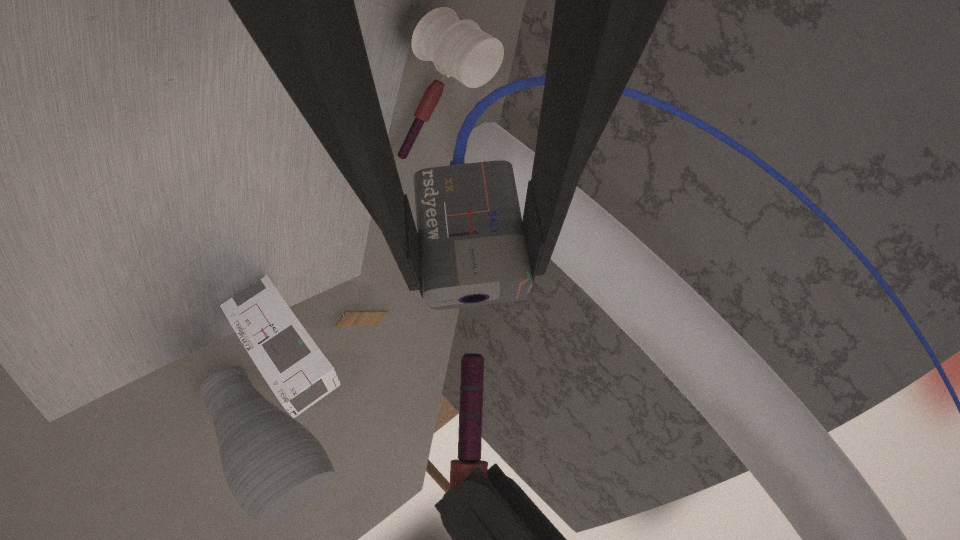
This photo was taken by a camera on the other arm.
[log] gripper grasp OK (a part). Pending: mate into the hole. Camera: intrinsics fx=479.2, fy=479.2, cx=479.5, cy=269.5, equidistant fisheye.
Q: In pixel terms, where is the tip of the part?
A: (472, 354)

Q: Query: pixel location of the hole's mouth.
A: (473, 298)

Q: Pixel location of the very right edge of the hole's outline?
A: (486, 297)

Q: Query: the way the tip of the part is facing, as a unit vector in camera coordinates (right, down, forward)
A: [0.03, -0.97, 0.25]

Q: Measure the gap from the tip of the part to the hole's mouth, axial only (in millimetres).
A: 14.8 mm

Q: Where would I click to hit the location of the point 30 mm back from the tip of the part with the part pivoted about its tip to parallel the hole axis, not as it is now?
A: (486, 461)

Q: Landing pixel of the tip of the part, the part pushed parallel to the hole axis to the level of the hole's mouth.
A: (466, 303)

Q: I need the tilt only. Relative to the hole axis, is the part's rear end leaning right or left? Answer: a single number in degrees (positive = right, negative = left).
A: -9

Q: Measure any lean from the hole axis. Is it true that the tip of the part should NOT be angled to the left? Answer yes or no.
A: no

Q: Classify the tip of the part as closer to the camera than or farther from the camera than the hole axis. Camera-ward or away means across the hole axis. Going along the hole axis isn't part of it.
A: Farther

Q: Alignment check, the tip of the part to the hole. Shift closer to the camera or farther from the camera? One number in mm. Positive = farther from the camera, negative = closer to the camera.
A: -3.5

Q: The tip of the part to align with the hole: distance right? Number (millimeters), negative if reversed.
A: 2.2

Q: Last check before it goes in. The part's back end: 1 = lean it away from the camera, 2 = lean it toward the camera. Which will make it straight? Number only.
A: 2
